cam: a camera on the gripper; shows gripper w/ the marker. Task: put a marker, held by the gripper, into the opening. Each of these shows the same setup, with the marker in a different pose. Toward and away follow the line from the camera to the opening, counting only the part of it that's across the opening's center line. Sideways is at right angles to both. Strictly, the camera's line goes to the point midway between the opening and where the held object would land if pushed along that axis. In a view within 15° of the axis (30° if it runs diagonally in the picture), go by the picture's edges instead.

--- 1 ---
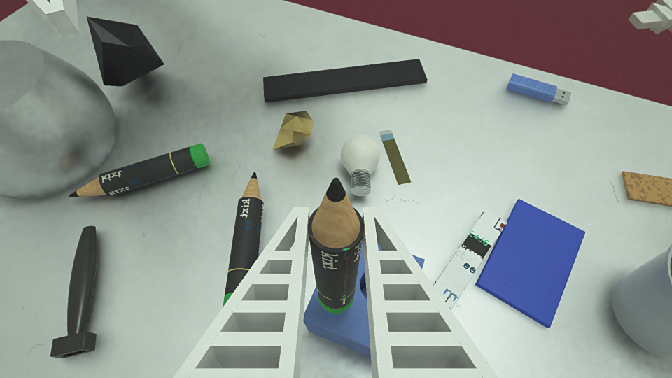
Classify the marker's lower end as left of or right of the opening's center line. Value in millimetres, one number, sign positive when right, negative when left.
-22.1
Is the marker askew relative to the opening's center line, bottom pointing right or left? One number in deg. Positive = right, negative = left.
-1
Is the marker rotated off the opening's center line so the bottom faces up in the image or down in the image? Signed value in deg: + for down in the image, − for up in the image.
2
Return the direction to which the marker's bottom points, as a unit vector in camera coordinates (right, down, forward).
[0.00, 0.54, 0.84]

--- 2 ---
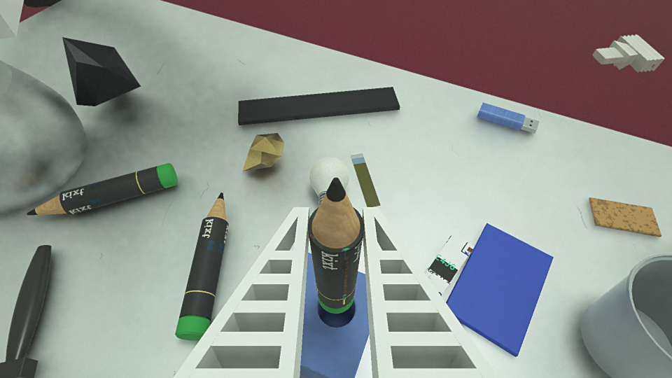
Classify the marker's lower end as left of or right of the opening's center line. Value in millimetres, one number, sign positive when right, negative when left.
-0.3
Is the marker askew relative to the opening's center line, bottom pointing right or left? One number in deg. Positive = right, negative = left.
0
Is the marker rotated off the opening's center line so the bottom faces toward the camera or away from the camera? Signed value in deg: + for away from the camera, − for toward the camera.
3
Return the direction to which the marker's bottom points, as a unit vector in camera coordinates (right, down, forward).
[0.00, 0.54, 0.84]

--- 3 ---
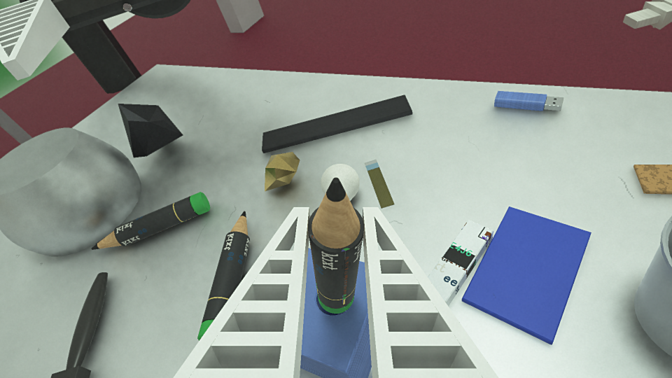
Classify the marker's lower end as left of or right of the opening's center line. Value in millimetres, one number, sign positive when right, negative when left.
0.8
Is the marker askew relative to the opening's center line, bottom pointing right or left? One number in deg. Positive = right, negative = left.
-8
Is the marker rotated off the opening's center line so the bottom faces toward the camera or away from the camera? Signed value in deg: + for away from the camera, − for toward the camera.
15
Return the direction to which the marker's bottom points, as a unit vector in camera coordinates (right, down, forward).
[0.00, 0.54, 0.84]

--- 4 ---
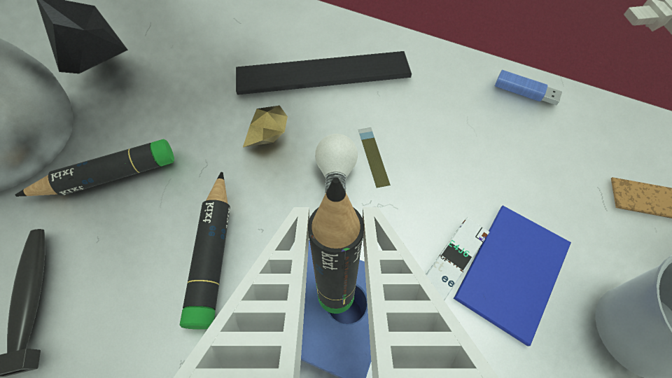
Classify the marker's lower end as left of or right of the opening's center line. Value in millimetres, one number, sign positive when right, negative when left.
-5.4
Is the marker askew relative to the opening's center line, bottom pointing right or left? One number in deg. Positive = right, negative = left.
0
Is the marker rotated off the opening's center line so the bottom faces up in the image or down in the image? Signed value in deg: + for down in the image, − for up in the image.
4
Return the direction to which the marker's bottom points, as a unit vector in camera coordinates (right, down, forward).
[0.00, 0.54, 0.84]

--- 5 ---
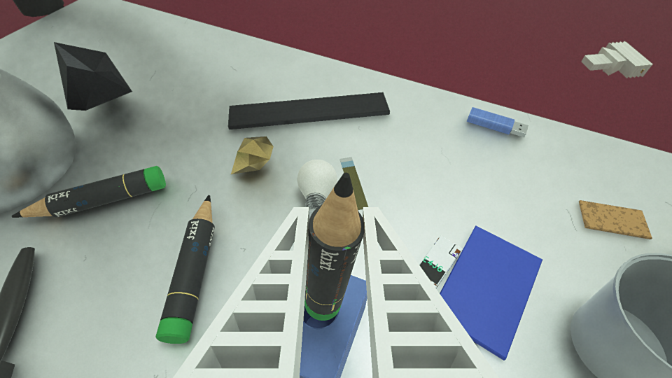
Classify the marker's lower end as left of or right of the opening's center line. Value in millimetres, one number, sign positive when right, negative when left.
2.2
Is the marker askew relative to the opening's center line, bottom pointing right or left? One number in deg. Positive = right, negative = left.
-5
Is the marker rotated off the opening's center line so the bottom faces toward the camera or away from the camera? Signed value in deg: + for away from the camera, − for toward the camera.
2
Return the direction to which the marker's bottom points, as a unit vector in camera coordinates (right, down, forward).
[-0.09, 0.58, 0.81]

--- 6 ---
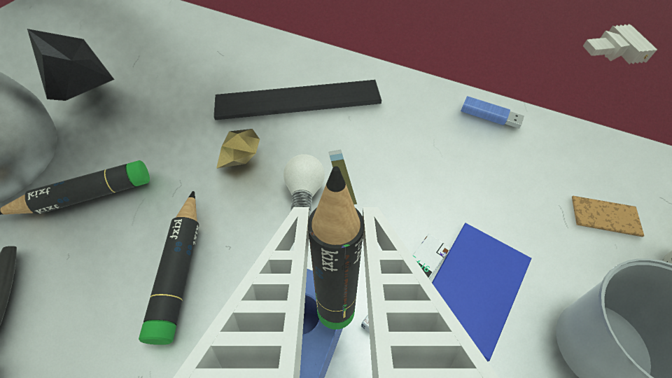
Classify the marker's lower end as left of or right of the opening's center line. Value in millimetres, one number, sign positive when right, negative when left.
17.6
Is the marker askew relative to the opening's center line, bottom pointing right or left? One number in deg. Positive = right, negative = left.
0
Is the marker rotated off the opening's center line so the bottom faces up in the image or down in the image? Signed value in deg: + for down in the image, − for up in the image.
5
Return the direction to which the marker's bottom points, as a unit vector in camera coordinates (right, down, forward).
[0.00, 0.63, 0.77]

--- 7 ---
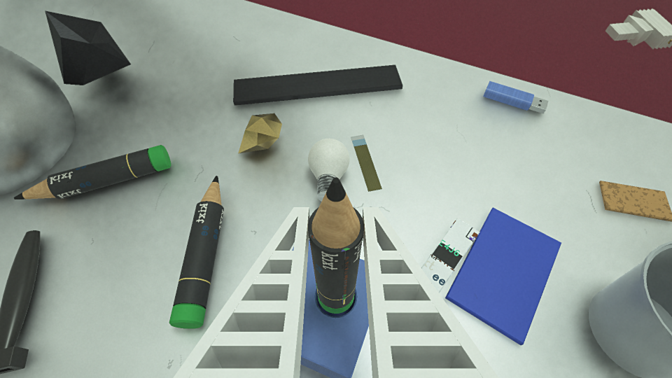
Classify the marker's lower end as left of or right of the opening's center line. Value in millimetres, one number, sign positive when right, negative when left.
0.0
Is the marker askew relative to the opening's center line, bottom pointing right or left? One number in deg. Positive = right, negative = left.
0
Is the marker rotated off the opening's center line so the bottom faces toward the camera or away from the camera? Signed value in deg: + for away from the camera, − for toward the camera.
0
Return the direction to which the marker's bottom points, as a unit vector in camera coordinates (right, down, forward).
[0.00, 0.54, 0.84]

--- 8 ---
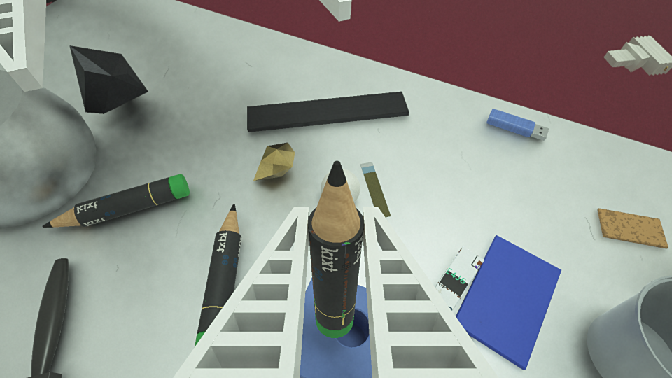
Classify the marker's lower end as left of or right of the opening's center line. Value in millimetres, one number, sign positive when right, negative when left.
-9.0
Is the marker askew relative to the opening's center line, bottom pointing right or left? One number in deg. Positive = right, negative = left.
-1
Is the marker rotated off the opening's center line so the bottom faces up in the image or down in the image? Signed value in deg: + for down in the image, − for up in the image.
10
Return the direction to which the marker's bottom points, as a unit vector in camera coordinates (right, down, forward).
[-0.01, 0.68, 0.73]
